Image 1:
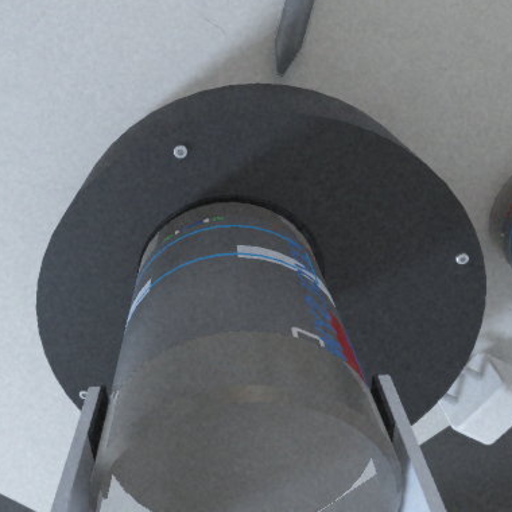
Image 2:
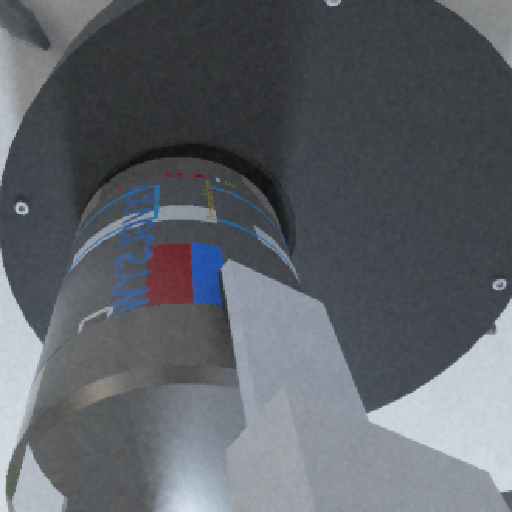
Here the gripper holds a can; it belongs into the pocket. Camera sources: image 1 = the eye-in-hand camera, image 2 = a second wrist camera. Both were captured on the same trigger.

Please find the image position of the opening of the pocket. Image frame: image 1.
(231, 280)

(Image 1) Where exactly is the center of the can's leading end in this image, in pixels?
(228, 281)

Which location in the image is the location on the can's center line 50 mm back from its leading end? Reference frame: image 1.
(236, 380)

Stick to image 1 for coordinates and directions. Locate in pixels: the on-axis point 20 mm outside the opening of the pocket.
(233, 313)

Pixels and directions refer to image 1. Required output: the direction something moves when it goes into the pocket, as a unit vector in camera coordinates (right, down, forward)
[-0.02, -0.41, 0.91]

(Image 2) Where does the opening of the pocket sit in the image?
(187, 240)

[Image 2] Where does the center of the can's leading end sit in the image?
(178, 247)

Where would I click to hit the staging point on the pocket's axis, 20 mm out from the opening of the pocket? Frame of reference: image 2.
(190, 277)

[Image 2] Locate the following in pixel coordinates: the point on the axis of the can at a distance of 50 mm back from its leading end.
(181, 361)

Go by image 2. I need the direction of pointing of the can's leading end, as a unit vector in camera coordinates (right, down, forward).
[0.01, -0.39, 0.92]

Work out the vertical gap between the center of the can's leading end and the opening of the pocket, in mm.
4.8 mm

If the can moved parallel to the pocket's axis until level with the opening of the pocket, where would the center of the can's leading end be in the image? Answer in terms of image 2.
(178, 239)

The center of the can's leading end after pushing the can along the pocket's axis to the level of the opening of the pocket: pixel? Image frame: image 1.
(227, 273)

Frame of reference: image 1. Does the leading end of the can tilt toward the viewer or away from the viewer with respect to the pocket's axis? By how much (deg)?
Away, 1.3°

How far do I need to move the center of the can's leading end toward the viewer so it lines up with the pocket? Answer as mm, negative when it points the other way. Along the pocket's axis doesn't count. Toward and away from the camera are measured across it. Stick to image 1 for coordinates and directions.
-2.9

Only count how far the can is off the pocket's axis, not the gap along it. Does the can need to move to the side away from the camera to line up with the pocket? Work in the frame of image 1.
Yes
